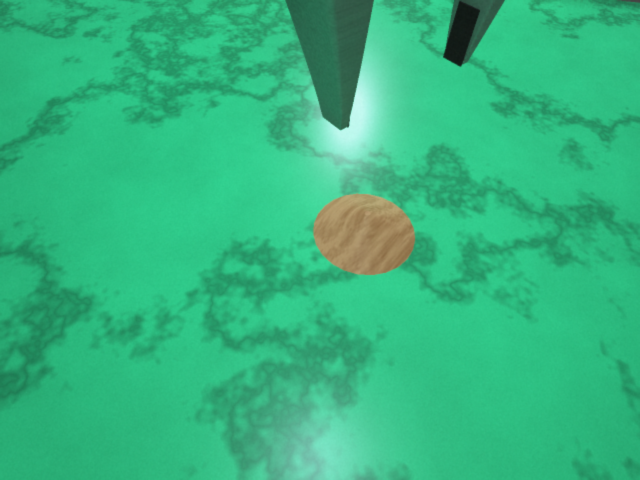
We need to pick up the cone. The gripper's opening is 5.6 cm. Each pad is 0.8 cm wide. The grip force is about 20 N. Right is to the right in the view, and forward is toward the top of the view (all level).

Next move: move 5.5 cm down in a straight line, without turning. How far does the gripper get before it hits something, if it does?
All the way
